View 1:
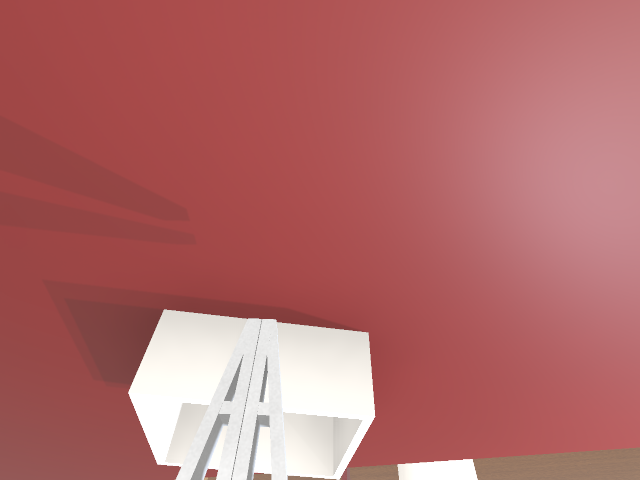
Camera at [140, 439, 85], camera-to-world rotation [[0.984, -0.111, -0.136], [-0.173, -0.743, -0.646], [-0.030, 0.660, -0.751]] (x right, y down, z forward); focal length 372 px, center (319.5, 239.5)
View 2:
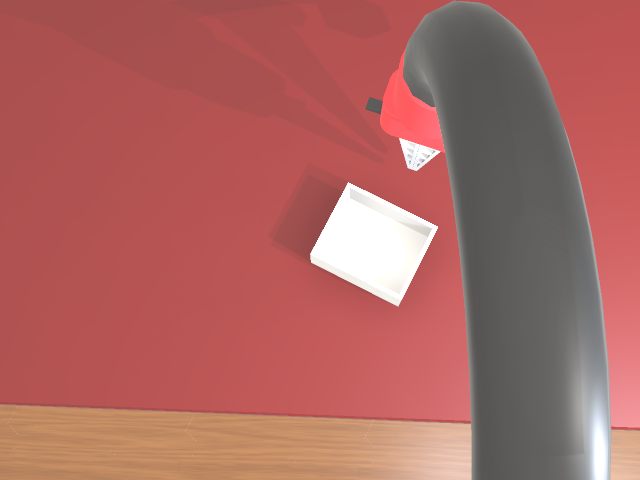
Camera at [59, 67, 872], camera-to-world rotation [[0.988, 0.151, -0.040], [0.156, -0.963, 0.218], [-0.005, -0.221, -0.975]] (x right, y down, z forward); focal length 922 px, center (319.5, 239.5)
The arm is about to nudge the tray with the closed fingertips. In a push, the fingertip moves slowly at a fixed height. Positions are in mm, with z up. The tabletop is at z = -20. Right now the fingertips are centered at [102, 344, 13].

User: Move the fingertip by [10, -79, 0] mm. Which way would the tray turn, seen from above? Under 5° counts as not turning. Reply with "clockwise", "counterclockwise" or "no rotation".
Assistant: clockwise

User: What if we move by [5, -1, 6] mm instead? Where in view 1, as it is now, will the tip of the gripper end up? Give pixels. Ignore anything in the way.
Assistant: [277, 339]

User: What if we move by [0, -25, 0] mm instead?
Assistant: [281, 363]
